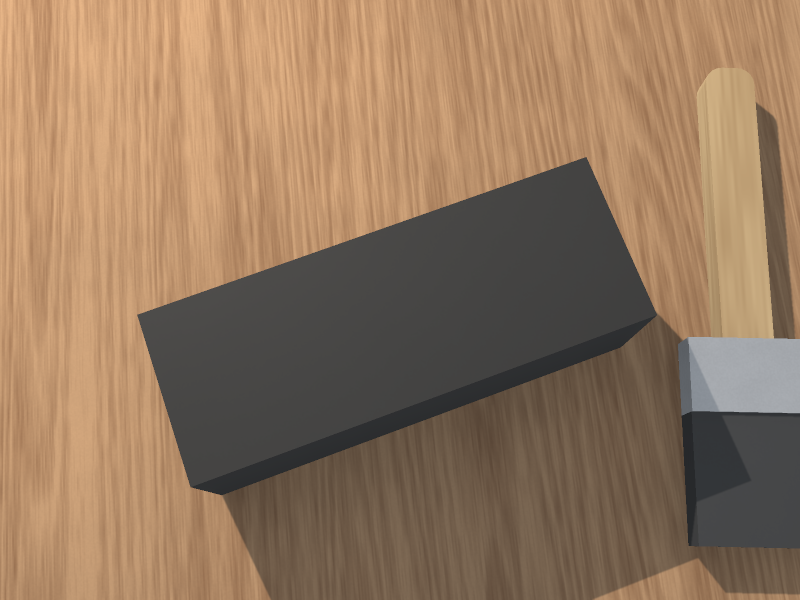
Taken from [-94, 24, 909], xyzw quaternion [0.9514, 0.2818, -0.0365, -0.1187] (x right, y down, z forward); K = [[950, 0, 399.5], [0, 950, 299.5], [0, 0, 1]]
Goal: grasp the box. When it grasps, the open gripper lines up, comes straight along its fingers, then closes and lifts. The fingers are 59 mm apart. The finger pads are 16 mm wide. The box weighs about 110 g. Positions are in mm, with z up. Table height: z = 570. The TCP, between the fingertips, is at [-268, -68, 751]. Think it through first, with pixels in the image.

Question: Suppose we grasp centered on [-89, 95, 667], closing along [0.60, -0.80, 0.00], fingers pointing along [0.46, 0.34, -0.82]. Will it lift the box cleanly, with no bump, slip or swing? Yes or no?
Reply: Open fingertips: [555, 208] and [579, 428]
Their height above the table: 97 mm
Way in: clear.
Between the pads: nothing. They close 51 mm short of it.
Answer: No
